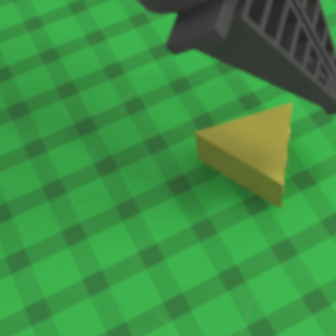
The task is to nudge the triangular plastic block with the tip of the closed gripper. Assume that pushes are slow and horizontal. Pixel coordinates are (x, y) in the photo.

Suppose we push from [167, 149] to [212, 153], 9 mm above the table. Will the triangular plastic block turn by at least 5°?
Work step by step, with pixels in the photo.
In the photo, it goes mostly right.
The center of mass is at [256, 152]. Projected to the push's height, it's at [256, 157].
The push's line passes through the center of mass.
Pushing right, through the center of mass, slides it with almost no turn.
Answer: No
